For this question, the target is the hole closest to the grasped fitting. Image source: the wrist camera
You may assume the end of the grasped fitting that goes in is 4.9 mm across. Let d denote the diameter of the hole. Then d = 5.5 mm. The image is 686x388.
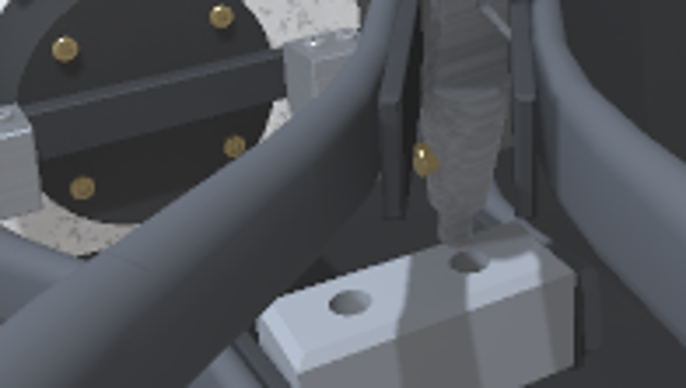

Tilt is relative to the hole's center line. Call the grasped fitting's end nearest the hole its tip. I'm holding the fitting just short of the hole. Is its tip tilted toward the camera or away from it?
Away from the camera.
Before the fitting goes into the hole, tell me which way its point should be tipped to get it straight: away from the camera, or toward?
Toward
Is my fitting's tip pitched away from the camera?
Yes.
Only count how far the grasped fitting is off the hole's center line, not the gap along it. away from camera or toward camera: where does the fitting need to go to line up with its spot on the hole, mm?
toward camera, 6 mm
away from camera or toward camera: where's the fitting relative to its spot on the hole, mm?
away from camera, 6 mm
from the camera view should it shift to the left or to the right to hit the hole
to the right
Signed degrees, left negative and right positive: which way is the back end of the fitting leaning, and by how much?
+4°
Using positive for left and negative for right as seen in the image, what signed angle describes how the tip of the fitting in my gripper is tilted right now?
4°
